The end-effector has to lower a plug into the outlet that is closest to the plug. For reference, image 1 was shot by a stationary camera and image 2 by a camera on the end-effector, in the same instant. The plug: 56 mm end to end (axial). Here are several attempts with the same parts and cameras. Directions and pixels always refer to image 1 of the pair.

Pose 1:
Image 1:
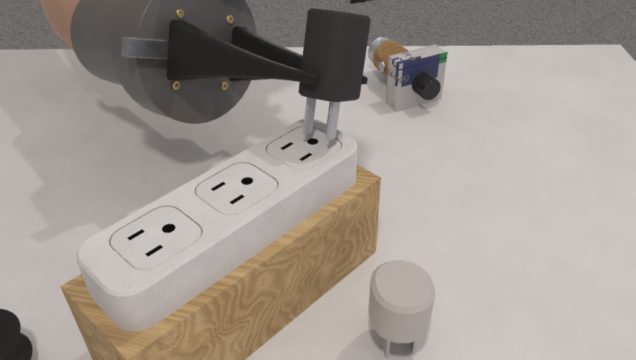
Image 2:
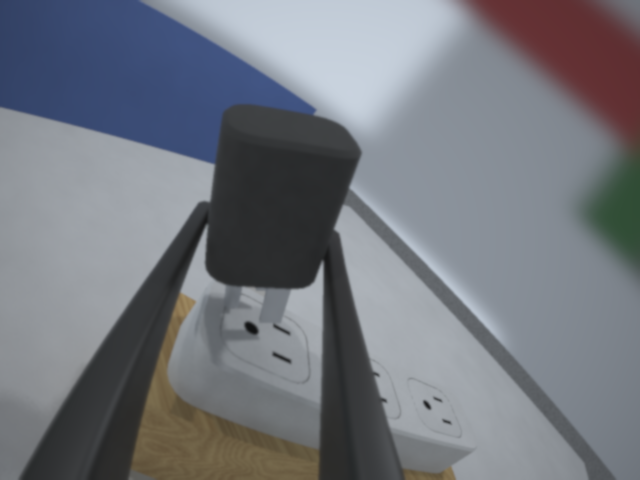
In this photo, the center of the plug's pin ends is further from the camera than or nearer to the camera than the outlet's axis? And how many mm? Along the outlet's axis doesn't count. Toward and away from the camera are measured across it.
3.1 mm further
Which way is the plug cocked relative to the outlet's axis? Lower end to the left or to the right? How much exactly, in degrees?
8 degrees left
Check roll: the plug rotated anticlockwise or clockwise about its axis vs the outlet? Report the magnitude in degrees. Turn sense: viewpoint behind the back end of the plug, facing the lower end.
12 degrees anticlockwise
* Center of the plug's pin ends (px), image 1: (324, 135)

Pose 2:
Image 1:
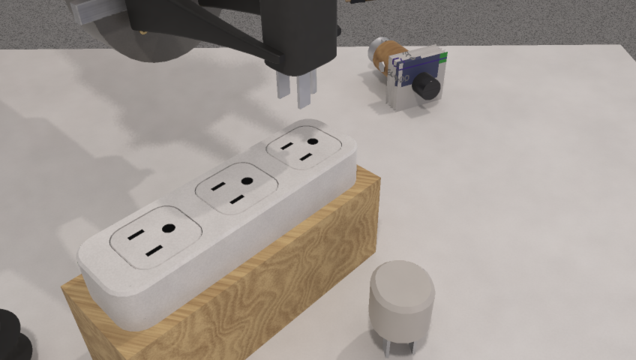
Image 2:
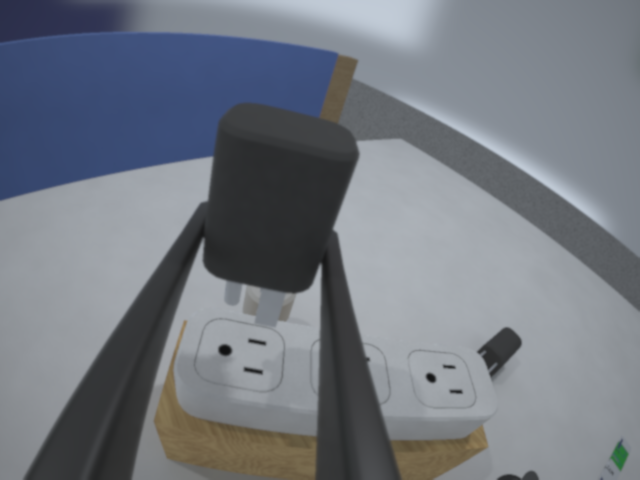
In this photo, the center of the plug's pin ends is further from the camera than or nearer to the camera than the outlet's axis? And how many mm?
0.0 mm
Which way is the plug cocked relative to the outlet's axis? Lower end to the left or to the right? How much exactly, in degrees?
0 degrees
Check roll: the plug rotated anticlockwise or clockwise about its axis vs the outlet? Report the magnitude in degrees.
0 degrees
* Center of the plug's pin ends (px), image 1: (302, 97)

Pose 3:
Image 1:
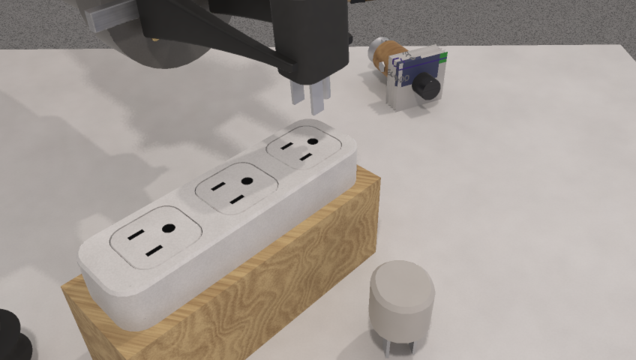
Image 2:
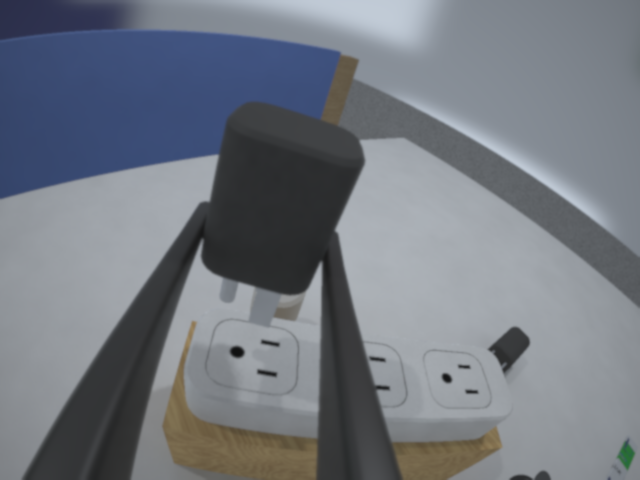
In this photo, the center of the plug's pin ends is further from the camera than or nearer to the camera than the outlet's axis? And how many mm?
2.3 mm further
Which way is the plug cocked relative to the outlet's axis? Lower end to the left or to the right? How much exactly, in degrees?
3 degrees right
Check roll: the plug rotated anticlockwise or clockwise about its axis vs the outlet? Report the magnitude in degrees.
2 degrees clockwise
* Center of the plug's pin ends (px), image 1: (316, 102)

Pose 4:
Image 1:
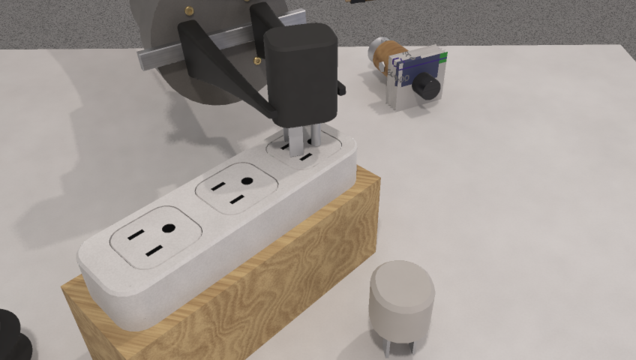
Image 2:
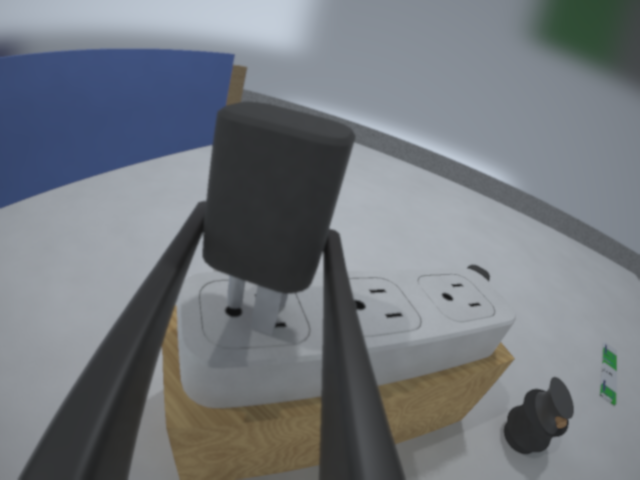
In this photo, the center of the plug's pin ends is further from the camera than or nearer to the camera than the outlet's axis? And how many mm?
0.3 mm further
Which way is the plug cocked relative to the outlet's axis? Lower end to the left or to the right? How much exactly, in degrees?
0 degrees
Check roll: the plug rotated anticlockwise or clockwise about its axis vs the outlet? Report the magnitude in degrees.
31 degrees clockwise
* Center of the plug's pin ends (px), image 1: (304, 146)
